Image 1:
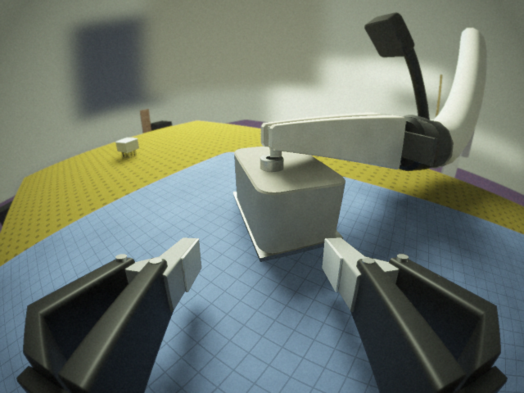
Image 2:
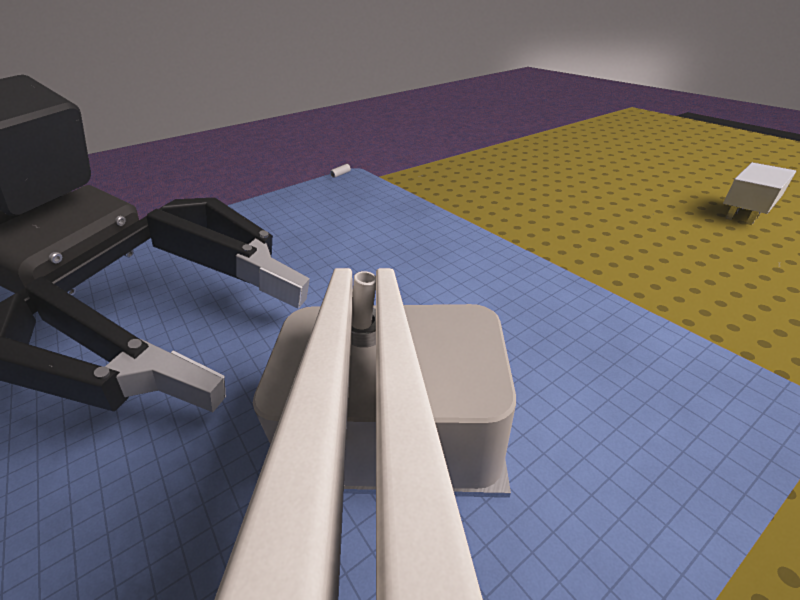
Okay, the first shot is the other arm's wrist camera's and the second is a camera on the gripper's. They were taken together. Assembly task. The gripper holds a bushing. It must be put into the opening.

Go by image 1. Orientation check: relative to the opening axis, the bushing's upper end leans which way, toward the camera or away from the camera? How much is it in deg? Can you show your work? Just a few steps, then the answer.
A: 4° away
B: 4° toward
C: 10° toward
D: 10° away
If it were straight, the bushing would be seen about 72° from end-on
It's seen about 82° from end-on
Its upper end leans 82 - 72 = 10° away from the camera, so its leading end points toward the camera
Answer: D

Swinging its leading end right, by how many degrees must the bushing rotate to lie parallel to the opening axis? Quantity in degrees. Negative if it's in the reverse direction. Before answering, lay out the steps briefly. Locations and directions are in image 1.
Leading end at (276, 156)
10 mm back along its center line: (275, 140)
If it were straight, that would be at (276, 141)
The difference has a component of 1.4 px left
At about 1.62 px/mm, that's 1.4 / 1.62 = 0.9 mm
Its upper end leans asin(0.9 / 10) = 5° that way, so its leading end points right
Answer: -5

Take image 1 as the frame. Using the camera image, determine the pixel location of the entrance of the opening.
(271, 157)

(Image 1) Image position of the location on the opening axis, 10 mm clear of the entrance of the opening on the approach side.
(272, 142)

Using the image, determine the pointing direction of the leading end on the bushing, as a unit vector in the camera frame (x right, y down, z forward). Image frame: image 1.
[0.08, 0.95, 0.30]

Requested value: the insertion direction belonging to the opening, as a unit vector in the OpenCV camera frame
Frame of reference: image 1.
[0.01, 0.88, 0.48]

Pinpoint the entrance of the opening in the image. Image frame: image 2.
(364, 319)

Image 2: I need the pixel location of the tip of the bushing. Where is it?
(360, 322)

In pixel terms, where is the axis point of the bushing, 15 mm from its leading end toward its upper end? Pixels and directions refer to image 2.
(364, 288)

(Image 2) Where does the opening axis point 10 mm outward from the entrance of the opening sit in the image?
(360, 297)

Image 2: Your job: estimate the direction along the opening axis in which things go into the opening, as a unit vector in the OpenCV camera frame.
[0.06, 0.76, 0.64]

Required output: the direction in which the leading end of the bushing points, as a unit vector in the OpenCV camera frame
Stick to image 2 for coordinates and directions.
[-0.14, 0.76, 0.63]

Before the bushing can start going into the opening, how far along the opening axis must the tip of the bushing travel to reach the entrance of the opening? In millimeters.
0.9 mm

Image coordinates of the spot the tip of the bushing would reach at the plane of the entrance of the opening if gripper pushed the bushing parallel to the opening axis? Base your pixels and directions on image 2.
(360, 324)

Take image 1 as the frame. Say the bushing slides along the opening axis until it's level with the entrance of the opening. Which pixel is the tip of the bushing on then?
(276, 157)

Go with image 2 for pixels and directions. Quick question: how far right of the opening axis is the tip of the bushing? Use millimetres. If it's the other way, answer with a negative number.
-1.4

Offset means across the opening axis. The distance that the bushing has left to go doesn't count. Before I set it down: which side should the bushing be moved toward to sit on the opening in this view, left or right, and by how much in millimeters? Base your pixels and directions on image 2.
Right, 1.4 millimeters

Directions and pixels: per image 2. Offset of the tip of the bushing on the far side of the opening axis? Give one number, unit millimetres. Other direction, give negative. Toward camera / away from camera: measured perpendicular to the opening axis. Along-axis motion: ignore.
-2.3

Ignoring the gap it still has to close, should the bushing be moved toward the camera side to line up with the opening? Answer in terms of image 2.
No
